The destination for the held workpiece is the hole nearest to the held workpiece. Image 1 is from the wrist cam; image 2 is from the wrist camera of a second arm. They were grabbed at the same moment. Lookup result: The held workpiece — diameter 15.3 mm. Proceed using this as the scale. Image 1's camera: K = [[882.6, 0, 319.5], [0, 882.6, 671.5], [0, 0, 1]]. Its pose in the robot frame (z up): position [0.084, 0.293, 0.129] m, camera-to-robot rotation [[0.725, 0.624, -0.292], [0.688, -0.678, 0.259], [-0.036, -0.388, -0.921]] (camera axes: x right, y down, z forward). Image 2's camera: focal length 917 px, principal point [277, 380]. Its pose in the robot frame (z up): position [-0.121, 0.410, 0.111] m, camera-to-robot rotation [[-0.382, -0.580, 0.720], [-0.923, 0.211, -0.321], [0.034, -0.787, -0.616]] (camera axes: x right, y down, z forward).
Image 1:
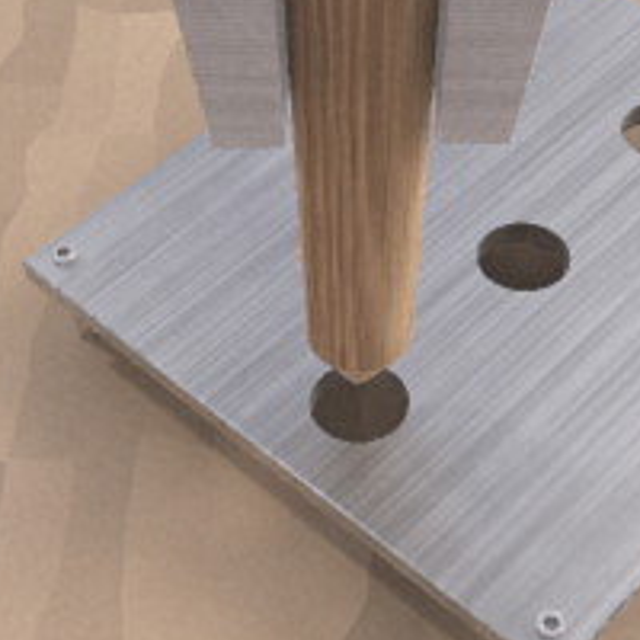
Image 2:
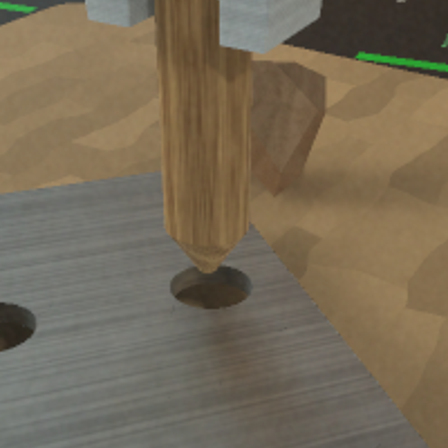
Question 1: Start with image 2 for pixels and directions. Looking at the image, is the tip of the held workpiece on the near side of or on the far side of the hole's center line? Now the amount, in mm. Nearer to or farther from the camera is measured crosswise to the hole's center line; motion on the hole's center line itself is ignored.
Near side, 1.2 mm

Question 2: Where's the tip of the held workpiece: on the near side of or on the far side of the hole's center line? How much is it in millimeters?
Near side, 1.2 mm

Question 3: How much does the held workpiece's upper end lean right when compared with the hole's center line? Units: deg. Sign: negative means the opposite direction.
0

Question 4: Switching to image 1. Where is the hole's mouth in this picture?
[359, 401]

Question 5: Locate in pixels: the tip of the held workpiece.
[359, 374]

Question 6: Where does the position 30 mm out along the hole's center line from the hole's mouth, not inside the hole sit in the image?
[360, 242]

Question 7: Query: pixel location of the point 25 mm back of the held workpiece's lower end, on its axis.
[360, 237]

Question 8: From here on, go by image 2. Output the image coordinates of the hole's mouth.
[211, 286]

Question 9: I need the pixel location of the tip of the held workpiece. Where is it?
[207, 268]

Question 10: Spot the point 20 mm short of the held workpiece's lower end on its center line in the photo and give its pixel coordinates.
[206, 169]

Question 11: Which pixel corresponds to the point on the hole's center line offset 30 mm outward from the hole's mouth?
[209, 137]

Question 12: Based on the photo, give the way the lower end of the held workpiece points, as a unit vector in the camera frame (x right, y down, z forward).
[-0.03, 0.79, 0.62]

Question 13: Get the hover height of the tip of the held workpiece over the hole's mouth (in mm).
4.6 mm

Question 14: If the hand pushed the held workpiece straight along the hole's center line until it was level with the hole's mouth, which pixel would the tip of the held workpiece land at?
[207, 289]

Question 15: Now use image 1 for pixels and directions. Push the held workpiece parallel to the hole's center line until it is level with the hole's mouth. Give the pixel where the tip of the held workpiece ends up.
[359, 395]

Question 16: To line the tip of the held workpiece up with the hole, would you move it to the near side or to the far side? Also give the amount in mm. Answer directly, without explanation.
Near side, 1.3 mm

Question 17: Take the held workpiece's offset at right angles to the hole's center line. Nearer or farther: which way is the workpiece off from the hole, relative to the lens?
Farther
